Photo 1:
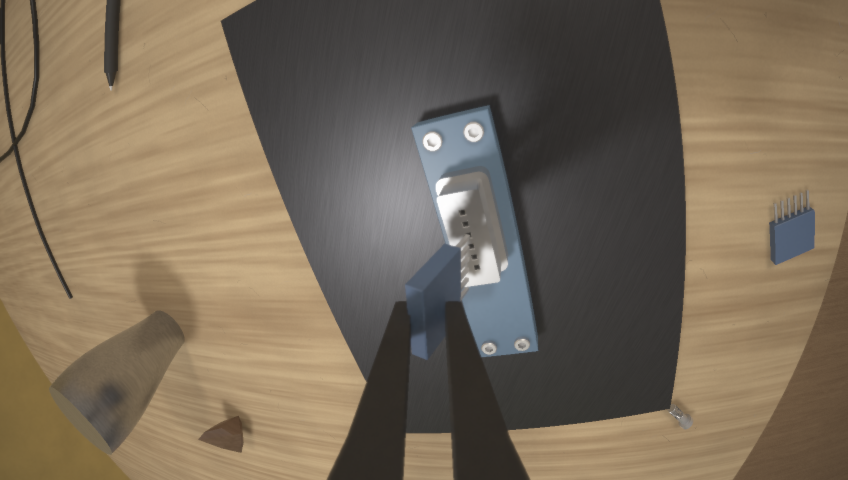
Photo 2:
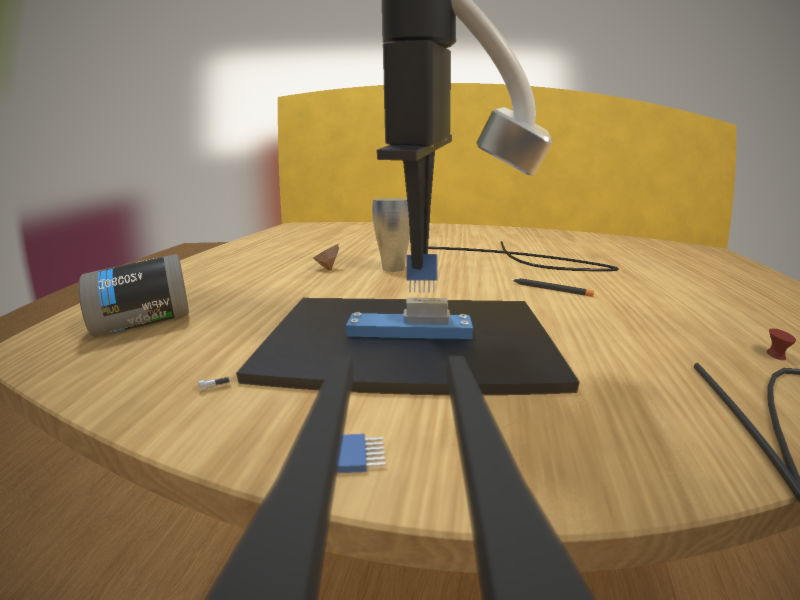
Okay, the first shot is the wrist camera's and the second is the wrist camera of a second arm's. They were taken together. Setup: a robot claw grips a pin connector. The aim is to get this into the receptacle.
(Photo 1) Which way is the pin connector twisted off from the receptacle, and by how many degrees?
Clockwise, 15.9°

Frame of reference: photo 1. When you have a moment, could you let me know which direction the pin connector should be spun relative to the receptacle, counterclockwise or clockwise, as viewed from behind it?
Counterclockwise

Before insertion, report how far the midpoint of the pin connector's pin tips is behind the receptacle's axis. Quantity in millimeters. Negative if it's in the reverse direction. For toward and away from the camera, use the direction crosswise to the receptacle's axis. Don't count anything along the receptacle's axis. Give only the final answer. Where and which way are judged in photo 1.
3.9

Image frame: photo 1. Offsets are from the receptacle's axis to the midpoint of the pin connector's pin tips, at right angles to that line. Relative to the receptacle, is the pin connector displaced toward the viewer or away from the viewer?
Away from the viewer

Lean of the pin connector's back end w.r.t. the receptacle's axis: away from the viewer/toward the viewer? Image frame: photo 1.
away

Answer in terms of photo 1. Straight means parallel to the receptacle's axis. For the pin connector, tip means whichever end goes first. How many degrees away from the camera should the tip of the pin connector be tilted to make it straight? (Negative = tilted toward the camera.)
8.8°

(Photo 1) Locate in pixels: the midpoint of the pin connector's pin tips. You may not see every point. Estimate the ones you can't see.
(467, 263)

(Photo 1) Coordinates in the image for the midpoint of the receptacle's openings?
(469, 241)

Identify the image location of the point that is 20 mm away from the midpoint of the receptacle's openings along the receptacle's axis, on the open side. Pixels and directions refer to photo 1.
(460, 279)

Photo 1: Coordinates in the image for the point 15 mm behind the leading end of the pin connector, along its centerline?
(441, 295)

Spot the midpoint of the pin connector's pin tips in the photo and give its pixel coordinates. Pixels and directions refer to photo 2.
(421, 292)

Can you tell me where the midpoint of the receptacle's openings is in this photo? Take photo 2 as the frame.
(427, 300)

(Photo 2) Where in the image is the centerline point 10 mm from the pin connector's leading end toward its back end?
(421, 278)

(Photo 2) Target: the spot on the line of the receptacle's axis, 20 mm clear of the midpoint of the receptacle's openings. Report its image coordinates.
(427, 273)

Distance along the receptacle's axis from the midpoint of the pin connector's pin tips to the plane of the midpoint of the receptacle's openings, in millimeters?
5.8 mm

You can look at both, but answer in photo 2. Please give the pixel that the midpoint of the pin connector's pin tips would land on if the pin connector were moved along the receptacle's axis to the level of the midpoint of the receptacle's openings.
(421, 299)

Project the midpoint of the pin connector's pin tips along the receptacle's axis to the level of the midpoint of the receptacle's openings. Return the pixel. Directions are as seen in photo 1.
(469, 253)

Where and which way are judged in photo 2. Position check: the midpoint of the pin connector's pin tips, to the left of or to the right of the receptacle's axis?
left
